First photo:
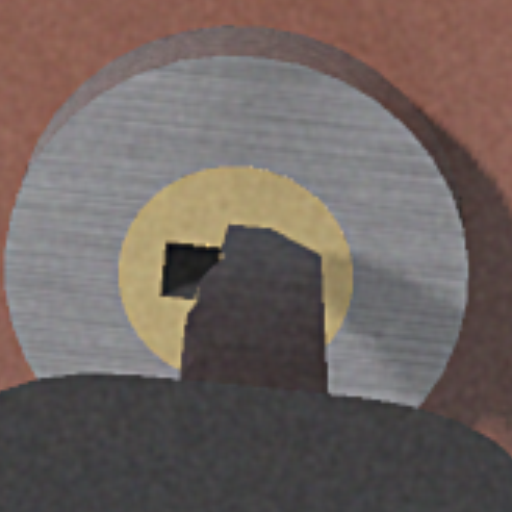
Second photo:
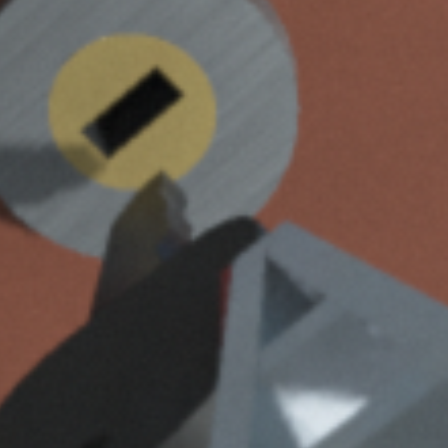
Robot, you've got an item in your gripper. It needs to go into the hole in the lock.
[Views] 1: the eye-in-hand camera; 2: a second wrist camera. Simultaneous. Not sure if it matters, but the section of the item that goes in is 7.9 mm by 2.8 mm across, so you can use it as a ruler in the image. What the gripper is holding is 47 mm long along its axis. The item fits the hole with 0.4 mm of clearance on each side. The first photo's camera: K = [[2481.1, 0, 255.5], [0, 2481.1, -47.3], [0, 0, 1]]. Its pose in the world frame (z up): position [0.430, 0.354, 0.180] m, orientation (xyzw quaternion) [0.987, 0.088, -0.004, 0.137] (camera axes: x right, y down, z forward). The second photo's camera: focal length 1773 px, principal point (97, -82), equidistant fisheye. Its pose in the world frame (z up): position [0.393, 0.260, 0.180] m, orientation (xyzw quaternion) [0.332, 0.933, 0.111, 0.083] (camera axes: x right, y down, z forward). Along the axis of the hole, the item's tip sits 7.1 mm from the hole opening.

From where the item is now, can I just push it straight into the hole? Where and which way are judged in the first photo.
Not yet. Move the item 4.7 mm to the far side. Then push it straight in.
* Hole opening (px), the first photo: (235, 276)
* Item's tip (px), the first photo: (247, 248)
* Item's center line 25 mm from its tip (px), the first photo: (242, 465)
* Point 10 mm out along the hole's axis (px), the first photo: (228, 348)
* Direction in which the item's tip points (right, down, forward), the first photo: [0.00, -0.29, 0.96]
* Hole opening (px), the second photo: (132, 113)
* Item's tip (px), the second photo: (163, 190)
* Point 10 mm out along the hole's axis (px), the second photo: (123, 160)
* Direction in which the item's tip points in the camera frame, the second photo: [0.11, -0.27, 0.96]
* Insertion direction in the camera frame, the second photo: [0.08, -0.26, 0.96]
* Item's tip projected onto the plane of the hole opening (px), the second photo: (167, 155)
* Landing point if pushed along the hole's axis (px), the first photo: (251, 202)
